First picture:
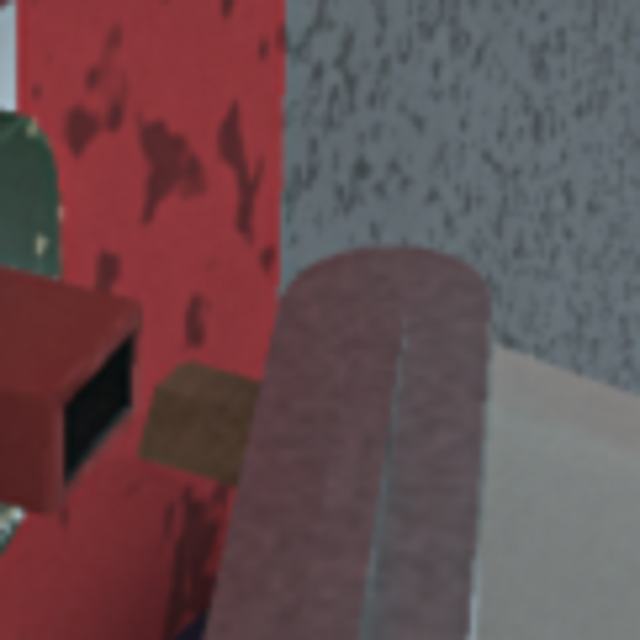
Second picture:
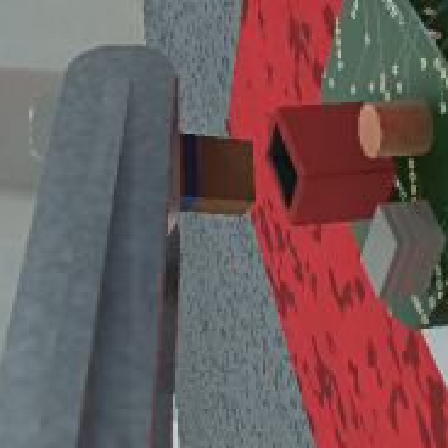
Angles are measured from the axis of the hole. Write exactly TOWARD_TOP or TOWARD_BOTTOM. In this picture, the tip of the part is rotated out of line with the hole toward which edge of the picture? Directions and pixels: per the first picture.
TOWARD_TOP

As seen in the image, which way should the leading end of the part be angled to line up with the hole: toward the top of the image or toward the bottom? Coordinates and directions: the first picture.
bottom

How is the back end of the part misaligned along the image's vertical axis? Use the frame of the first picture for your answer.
Tilted down

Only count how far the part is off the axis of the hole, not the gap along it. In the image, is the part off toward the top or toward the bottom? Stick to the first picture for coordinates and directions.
Top

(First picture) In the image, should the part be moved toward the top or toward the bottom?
Bottom

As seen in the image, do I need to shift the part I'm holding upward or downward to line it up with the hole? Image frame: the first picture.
downward

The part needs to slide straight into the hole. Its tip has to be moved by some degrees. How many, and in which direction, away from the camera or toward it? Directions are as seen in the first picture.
9 degrees, away from the camera.

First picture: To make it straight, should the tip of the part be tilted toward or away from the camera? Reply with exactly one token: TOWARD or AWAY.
AWAY

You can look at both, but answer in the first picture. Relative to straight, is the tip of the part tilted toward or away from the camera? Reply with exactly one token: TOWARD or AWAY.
TOWARD

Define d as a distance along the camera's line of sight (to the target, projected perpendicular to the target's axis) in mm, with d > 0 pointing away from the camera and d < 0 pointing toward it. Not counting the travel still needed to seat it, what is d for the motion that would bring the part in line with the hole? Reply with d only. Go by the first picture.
1
